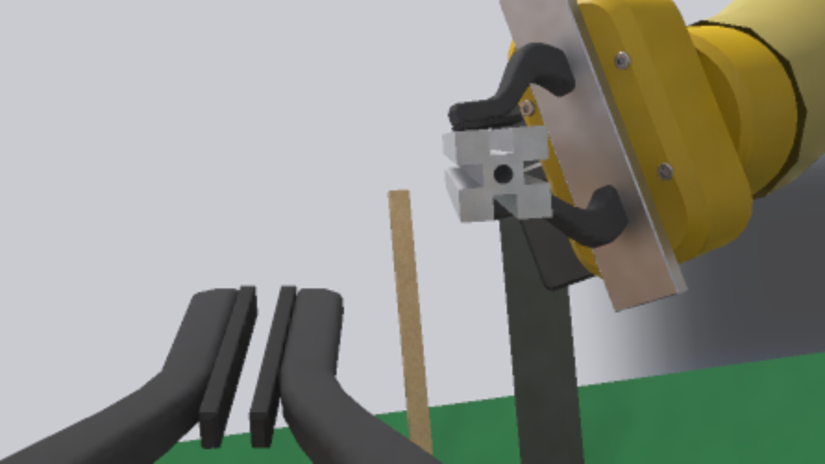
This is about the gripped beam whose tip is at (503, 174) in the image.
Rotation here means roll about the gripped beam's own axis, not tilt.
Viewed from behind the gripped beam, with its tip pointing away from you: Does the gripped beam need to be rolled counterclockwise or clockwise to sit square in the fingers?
clockwise

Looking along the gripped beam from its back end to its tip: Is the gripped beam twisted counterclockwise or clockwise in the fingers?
counterclockwise

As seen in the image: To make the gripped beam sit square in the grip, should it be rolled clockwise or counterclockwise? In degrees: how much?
16° counterclockwise

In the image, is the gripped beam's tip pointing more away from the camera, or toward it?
toward
